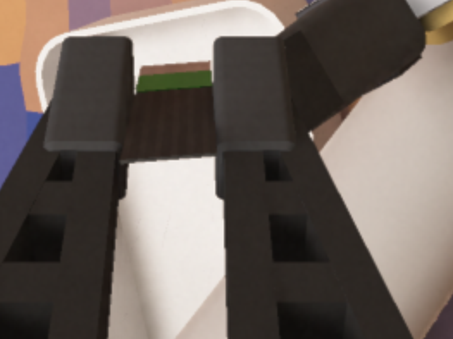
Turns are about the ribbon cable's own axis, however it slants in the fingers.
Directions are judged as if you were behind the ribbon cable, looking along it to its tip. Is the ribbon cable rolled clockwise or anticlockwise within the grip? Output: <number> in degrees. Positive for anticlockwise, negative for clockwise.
5

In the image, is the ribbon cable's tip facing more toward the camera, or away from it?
Away
